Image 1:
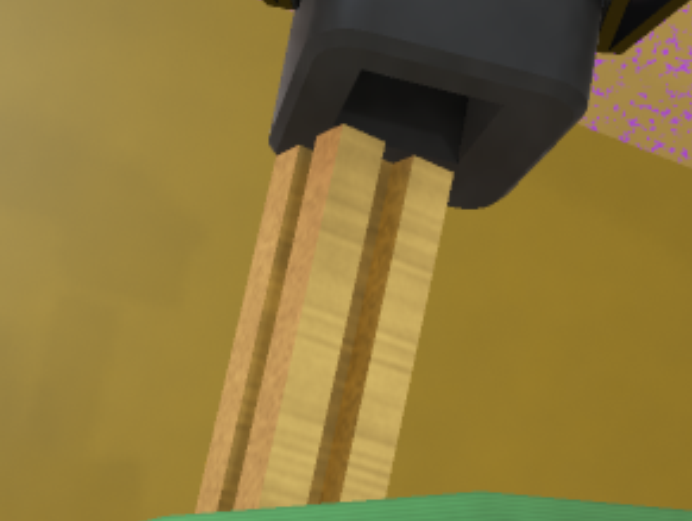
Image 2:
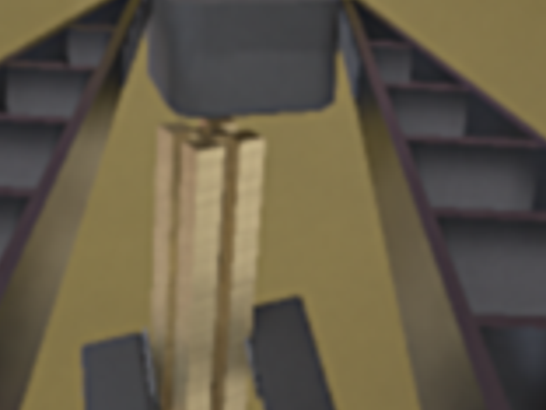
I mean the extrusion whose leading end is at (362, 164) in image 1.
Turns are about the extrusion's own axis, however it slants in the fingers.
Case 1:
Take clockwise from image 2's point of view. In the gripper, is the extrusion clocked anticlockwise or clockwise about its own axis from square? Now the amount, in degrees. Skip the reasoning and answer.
anticlockwise, 26°

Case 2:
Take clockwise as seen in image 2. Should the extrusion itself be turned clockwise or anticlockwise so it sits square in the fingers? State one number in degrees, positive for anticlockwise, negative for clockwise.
-26

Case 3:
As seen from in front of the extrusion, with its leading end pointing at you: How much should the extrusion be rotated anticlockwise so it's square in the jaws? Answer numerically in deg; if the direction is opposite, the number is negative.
-26

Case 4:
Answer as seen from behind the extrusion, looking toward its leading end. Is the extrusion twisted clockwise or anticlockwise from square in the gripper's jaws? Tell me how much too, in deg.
clockwise, 26°
